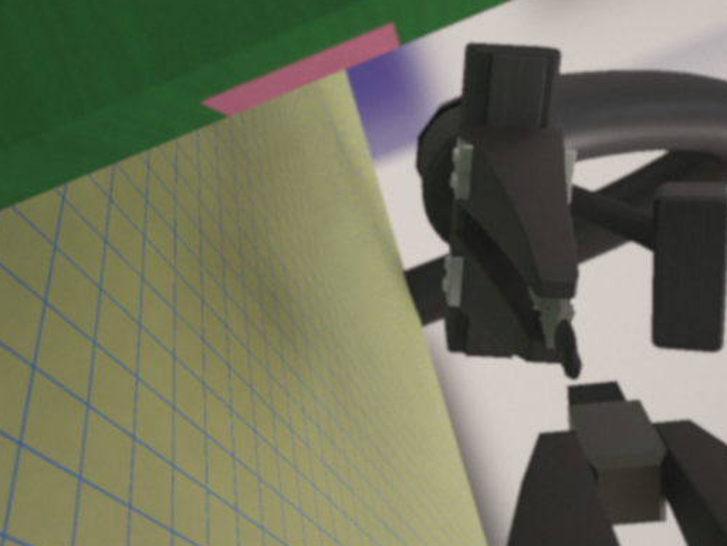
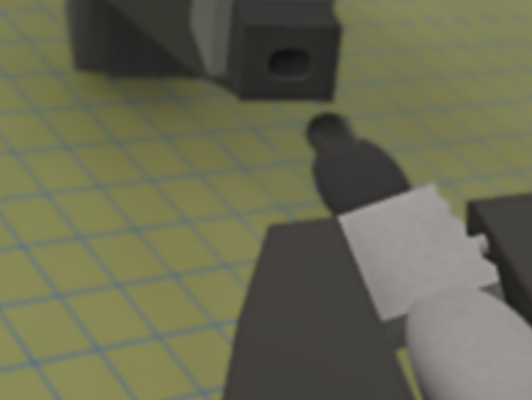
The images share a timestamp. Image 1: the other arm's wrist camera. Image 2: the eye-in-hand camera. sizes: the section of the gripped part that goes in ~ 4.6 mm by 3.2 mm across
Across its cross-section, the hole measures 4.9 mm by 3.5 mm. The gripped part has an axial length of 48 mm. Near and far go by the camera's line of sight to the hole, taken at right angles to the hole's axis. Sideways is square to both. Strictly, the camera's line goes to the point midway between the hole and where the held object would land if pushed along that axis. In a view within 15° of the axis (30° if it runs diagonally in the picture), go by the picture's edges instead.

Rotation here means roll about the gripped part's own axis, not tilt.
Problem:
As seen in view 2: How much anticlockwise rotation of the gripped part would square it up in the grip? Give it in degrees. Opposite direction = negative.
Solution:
-11
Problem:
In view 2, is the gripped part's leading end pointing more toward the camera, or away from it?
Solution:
Away
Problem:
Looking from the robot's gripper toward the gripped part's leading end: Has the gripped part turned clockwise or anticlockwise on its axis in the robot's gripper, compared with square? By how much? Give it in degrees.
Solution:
Anticlockwise, 11 degrees
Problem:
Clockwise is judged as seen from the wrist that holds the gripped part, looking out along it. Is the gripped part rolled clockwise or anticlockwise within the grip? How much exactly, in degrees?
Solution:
Anticlockwise, 11 degrees
